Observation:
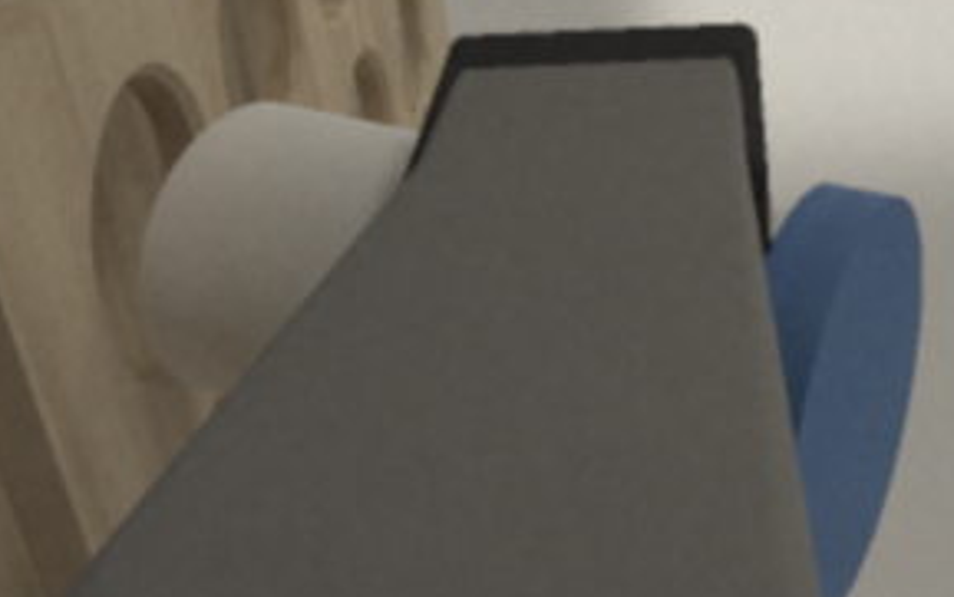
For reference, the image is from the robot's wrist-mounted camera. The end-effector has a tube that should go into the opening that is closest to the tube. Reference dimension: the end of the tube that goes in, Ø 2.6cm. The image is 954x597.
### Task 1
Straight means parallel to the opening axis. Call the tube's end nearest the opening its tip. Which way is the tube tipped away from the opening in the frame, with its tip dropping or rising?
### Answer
rising

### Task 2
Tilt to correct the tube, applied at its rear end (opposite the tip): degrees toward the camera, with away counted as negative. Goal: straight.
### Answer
-21°

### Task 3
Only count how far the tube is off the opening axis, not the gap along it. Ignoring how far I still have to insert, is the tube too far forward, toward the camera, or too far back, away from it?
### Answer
It's too far back.

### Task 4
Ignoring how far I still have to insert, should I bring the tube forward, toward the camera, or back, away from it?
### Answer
I should bring it forward.

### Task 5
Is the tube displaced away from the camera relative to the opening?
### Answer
Yes

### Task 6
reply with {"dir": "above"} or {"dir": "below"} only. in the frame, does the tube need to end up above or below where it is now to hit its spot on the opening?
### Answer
{"dir": "above"}

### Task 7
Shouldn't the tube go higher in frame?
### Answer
Yes
